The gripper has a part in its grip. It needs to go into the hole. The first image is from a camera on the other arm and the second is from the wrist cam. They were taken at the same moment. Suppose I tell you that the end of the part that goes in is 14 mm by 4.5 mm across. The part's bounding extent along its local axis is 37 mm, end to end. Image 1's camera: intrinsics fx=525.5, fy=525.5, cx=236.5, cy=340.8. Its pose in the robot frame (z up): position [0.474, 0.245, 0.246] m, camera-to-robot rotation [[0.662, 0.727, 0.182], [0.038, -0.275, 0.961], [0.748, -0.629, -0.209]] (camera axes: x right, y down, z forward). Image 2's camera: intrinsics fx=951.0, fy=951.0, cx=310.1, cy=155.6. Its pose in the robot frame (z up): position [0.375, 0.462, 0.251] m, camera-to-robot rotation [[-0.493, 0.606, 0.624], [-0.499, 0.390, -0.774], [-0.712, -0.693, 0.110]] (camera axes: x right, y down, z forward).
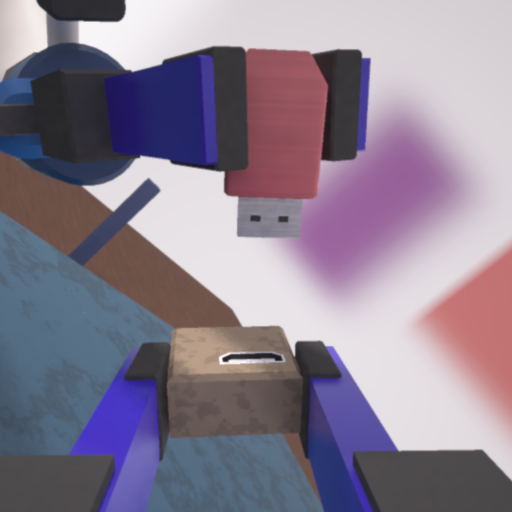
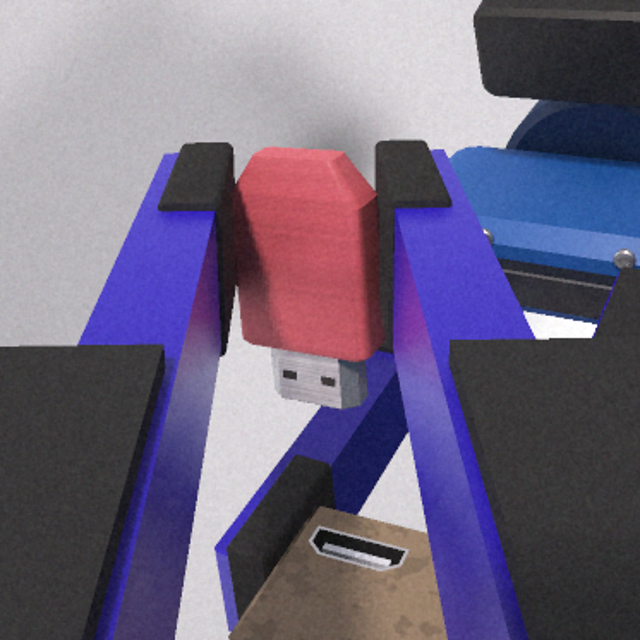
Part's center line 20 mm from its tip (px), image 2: x=307, y=270
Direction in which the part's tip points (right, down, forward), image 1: [-0.04, 0.92, 0.39]

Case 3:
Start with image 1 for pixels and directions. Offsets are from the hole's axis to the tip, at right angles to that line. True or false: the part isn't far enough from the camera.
False

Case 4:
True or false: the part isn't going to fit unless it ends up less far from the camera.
True
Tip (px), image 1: x=267, y=236
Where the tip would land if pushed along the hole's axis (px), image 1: x=264, y=350
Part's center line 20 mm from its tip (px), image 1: x=272, y=142
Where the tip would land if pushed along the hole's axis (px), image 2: x=325, y=560
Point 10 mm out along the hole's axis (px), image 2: x=354, y=495
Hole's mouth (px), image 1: x=251, y=357
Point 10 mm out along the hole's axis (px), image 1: x=252, y=319
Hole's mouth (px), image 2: x=356, y=550
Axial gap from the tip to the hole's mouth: 29 mm

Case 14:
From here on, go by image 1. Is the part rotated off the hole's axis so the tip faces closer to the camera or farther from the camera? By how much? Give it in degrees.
0°
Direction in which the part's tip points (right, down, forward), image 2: [0.08, 0.96, 0.27]
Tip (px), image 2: x=318, y=396
